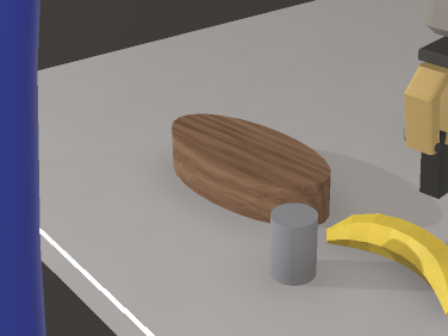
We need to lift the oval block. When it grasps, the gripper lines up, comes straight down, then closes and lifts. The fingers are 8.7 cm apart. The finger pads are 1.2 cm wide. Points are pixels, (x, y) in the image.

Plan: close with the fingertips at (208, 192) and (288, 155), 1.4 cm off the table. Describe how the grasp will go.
It's held firmly, and lifts cleanly.
